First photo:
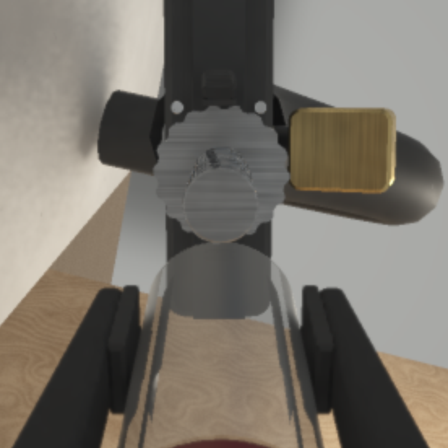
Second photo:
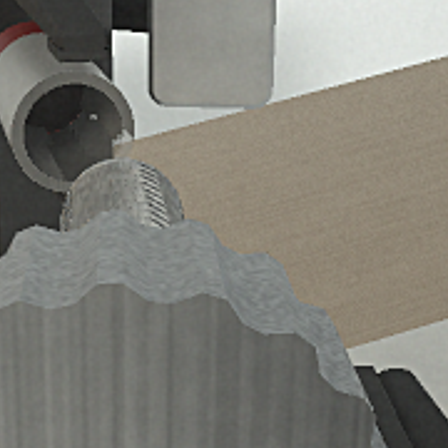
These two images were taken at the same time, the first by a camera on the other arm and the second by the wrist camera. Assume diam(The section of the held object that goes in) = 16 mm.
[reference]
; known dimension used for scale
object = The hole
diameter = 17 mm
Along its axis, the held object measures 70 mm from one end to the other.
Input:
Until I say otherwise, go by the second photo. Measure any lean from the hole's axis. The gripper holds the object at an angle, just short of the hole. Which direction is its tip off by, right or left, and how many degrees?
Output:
Right, 12 degrees
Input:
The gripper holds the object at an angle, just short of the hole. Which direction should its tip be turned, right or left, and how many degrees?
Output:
Left, 12 degrees
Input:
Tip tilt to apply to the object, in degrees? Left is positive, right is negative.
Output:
+12°
